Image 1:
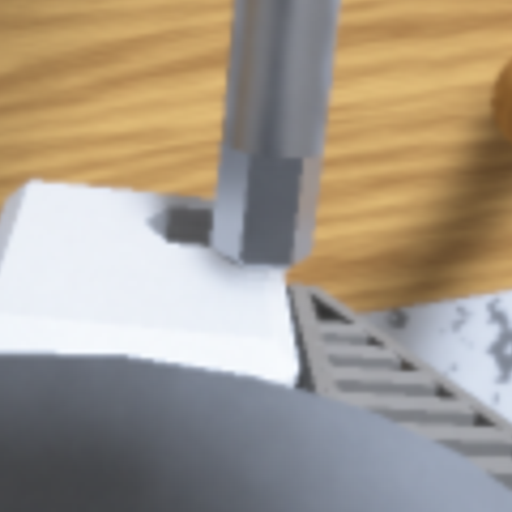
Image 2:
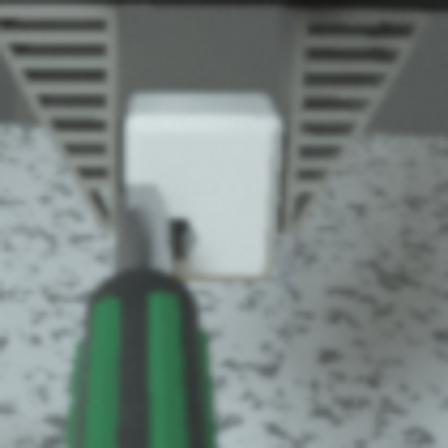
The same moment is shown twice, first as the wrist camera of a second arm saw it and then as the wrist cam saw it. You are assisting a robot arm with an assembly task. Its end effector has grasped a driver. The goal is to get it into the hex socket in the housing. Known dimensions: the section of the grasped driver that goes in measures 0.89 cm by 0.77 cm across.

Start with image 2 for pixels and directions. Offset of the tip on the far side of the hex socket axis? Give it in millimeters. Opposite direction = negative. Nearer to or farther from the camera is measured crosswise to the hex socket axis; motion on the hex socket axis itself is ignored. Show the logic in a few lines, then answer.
Image 2: tip at (141, 200), hex socket at (172, 239)
Image 1: tip at (260, 255), hex socket at (194, 226)
Let g be the gap along the axis, d the offset away from image 2's camera, and s the offset to the right in image 2
s ≈ -5.5 mm
In image 2 it looks -6.9 mm out along the axis: 0.41 g + 0.91 d + 0.03 s = -6.9
In image 1 it looks -1.9 mm out along the axis: 0.91 g + 0.41 d - 0.03 s = -1.9
Solving: g = 1.3 mm, d = -8.0 mm
Final answer: -8.0
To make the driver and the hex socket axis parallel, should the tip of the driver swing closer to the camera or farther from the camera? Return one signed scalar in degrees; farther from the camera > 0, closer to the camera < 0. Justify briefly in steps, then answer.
If it were straight, the driver would be seen about 22° from end-on
It's seen about 28° from end-on
Its rear end leans 28 - 22 = 6° farther from the camera, so its tip points closer to the camera
Final answer: 6
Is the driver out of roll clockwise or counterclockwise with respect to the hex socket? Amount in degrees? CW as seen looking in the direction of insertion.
0 deg
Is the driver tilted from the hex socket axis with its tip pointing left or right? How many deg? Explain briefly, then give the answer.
Tip at (141, 200)
50 mm back along its center line: (142, 382)
If it were straight, that would be at (135, 346)
The difference has a component of 6.0 px right
At about 7.72 px/mm, that's 6.0 / 7.72 = 0.8 mm
Its rear end leans asin(0.8 / 50) = 1° that way, so its tip points left
Final answer: left, 1 deg
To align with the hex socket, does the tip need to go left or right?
right
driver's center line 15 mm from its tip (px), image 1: (278, 87)
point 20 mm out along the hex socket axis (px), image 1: (217, 19)
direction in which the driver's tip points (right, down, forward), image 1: [-0.07, 0.96, 0.26]
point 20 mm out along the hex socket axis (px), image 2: (174, 290)
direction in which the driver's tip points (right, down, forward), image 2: [0.03, -0.45, 0.89]
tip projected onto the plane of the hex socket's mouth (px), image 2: (141, 198)
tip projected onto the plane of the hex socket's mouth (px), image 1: (258, 269)
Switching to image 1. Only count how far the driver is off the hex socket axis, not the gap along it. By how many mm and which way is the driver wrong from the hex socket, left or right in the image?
6.3 mm right
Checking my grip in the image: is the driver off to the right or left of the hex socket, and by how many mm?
Right, 6.3 mm
